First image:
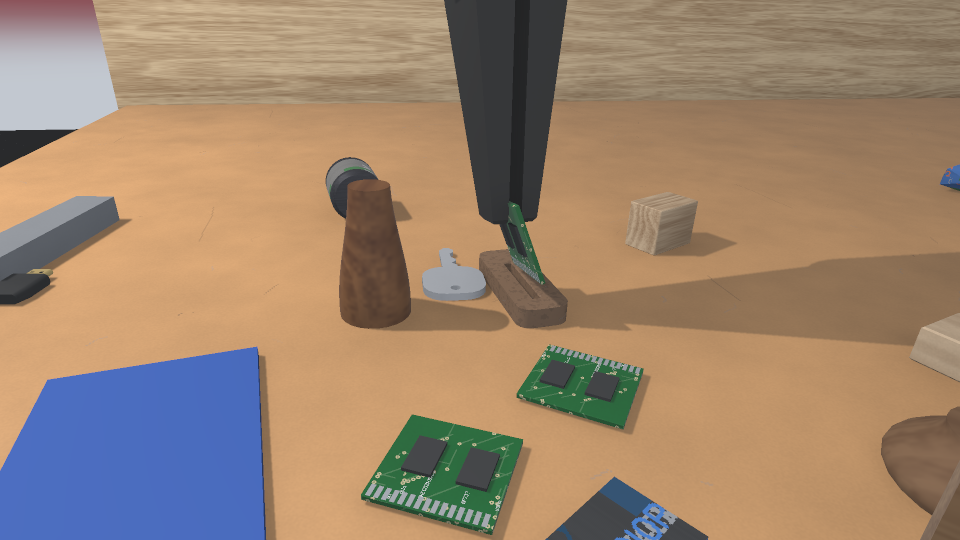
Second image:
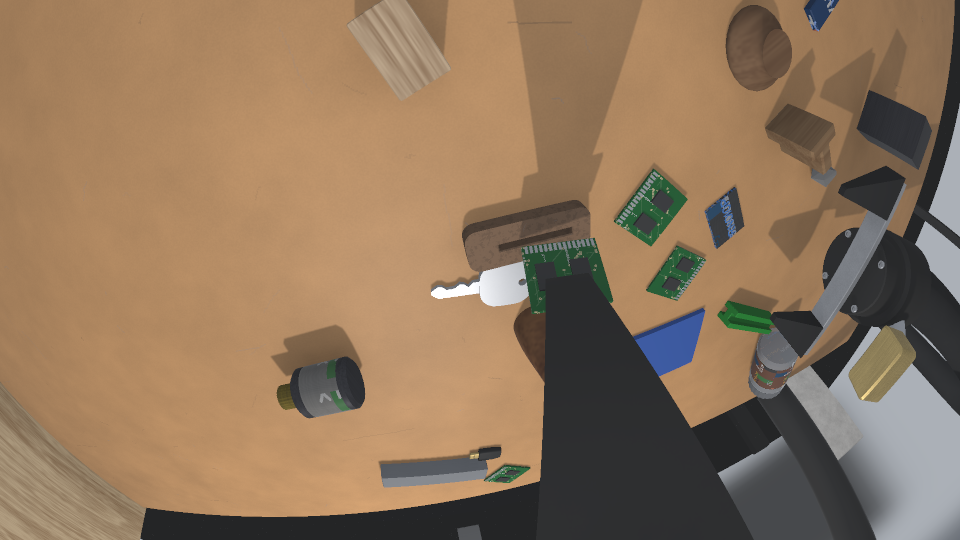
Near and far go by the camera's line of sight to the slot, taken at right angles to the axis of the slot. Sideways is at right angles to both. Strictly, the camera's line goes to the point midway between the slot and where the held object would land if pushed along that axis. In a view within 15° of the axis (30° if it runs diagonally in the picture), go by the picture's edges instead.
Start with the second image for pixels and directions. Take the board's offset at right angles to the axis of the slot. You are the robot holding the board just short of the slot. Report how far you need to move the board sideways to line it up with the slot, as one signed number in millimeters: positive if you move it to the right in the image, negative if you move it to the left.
-7 mm
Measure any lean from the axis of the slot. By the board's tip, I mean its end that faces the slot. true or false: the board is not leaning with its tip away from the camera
true
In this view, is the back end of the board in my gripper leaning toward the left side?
Yes
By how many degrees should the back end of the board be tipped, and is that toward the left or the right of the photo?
16.2°, toward the right.
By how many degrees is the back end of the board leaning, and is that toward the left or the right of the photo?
16.2°, toward the left.
